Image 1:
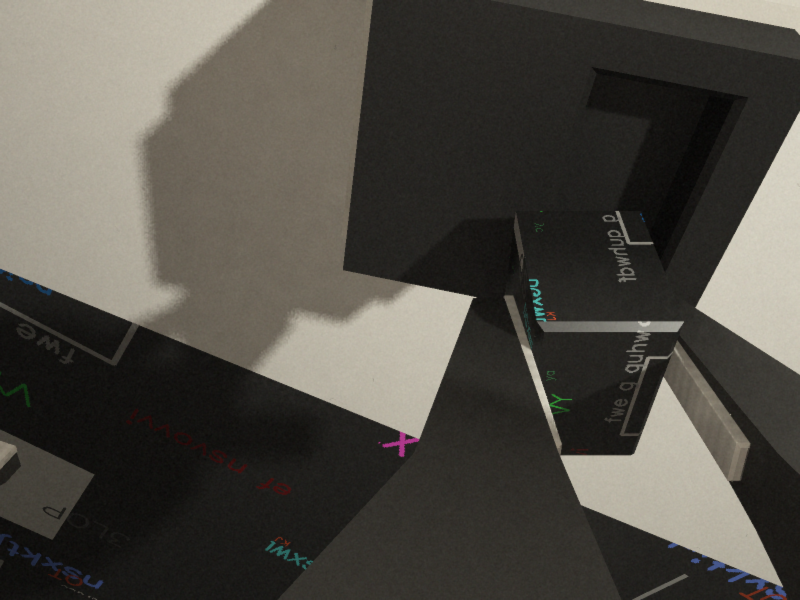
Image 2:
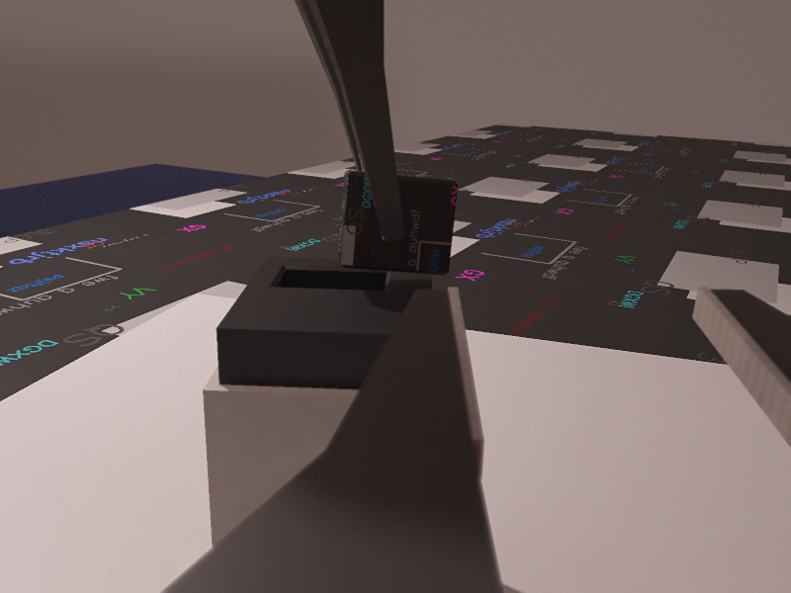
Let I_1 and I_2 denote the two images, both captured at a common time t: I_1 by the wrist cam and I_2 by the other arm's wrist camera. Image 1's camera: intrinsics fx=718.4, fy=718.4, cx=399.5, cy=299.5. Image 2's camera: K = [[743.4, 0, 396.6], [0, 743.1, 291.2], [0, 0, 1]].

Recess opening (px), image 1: [630, 182]
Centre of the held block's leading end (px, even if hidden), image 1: [562, 278]
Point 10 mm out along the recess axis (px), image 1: [637, 218]
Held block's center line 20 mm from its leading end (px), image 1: [586, 376]
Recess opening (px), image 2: [333, 276]
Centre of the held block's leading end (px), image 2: [391, 267]
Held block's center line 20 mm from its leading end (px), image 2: [398, 190]
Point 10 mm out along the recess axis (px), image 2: [333, 241]
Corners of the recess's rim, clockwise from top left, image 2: [286, 265], [387, 268], [384, 289], [274, 285]
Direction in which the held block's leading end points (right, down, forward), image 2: [-0.09, 0.98, 0.17]
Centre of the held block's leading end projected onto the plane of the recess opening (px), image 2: [390, 285]
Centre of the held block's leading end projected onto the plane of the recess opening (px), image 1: [561, 259]

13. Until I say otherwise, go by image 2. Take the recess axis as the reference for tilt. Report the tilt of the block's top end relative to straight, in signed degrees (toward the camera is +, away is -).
-9°

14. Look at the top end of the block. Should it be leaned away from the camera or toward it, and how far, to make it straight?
Toward the camera, 9 degrees

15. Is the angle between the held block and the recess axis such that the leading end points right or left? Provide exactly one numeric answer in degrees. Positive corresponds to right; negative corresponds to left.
-4

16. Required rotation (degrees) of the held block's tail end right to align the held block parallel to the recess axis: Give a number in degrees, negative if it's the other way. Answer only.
-4

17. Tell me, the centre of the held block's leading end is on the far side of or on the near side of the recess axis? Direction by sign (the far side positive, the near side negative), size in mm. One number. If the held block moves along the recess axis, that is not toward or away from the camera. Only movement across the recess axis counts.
-6.8

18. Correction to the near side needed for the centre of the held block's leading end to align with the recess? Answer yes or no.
No

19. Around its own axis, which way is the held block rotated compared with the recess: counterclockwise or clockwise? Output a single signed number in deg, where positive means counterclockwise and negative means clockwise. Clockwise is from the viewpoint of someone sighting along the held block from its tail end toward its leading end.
+8

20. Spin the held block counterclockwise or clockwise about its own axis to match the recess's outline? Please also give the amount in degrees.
Clockwise, 8°
